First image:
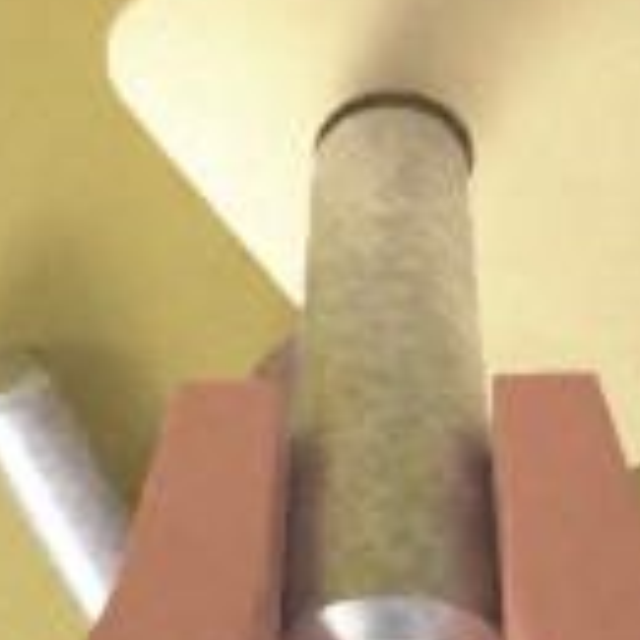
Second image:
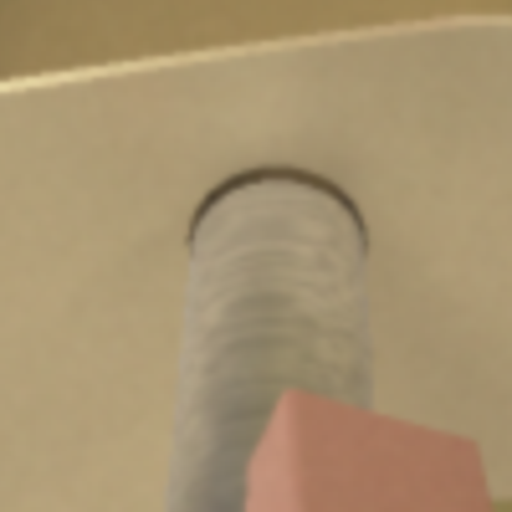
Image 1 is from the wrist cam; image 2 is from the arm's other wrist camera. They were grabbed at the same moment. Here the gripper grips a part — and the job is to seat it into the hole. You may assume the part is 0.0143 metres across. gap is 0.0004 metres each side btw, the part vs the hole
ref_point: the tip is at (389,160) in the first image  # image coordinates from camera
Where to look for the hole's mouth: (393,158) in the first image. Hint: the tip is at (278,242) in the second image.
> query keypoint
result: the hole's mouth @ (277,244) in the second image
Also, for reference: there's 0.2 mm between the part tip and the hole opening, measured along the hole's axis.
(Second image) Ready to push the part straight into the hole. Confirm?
Yes. It's lined up and straight, so guide it straight in.
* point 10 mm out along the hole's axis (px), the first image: (392,224)
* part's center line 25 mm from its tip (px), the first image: (390,341)
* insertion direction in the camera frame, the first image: [-0.03, -0.59, 0.80]
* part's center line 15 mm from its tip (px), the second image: (276,352)
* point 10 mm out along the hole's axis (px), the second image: (275,313)
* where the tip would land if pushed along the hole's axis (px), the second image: (278,241)
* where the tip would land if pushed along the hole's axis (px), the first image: (389,159)
